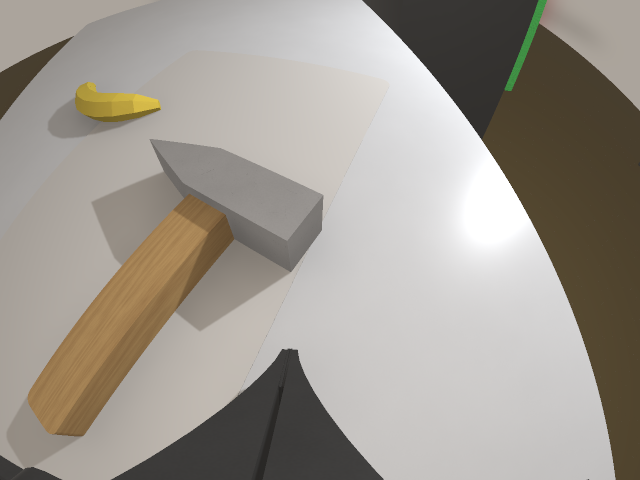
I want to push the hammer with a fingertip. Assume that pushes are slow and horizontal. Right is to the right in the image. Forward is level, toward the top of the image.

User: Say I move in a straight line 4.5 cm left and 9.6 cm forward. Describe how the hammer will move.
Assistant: It slides along with almost no turn.

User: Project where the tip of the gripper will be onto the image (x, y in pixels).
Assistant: (223, 193)

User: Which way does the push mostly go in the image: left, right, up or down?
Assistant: up

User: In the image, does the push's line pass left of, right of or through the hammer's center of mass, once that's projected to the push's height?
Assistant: Through it

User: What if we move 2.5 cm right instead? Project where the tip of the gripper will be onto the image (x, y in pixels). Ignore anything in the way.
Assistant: (346, 361)

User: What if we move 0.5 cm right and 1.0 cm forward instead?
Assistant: (301, 340)
